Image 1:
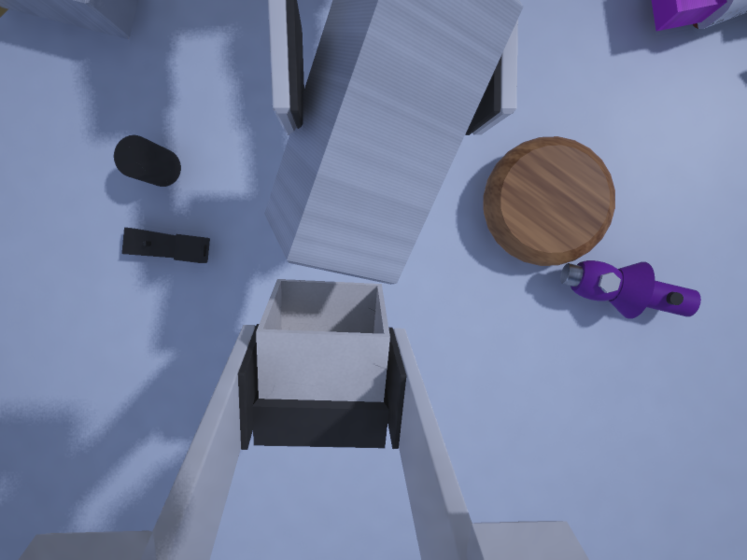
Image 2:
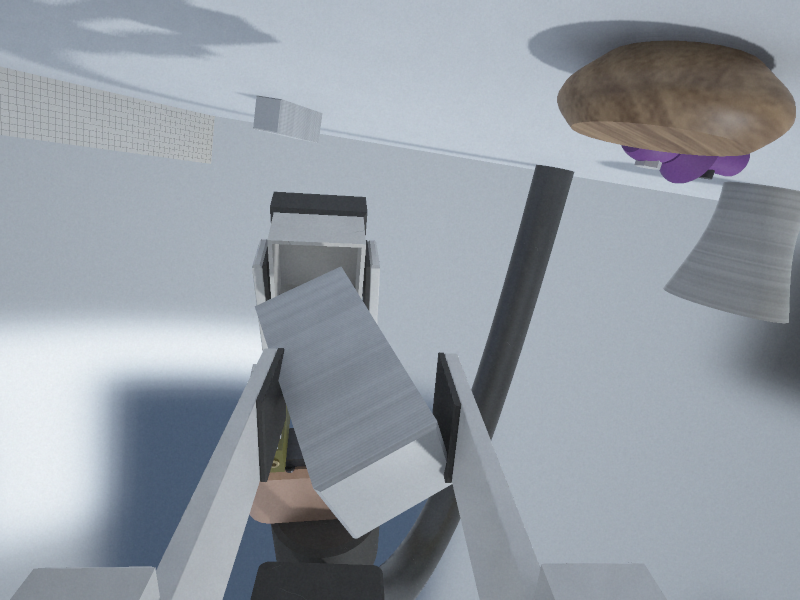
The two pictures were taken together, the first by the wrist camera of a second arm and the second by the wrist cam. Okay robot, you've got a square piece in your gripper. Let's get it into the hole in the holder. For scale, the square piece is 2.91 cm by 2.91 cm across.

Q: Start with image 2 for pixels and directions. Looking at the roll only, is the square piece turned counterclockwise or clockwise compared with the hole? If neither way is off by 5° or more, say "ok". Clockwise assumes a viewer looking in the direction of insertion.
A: Counterclockwise
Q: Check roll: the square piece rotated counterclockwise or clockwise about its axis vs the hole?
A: Counterclockwise
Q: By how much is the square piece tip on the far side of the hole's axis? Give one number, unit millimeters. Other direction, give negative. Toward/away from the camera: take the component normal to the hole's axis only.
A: 2.1
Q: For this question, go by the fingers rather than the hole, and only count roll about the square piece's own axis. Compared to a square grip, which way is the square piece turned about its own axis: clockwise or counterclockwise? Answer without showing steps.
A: Counterclockwise
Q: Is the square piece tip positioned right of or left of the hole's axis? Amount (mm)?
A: 0.5 mm left
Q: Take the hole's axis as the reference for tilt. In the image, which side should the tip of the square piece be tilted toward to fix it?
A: Right
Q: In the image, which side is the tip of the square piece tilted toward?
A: Left
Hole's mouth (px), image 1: (327, 304)
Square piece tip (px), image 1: (326, 250)
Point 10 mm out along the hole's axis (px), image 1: (328, 271)
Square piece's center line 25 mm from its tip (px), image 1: (361, 159)
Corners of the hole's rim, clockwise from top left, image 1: (281, 280), (377, 285), (384, 333), (263, 329)
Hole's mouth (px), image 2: (317, 282)
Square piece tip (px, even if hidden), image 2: (313, 315)
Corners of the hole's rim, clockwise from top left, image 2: (271, 243), (361, 247), (356, 315), (276, 313)
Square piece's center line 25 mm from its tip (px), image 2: (337, 366)
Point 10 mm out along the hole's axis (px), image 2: (316, 298)
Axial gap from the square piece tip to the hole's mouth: 16.8 mm
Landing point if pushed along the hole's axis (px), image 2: (315, 286)
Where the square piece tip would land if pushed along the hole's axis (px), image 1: (324, 307)
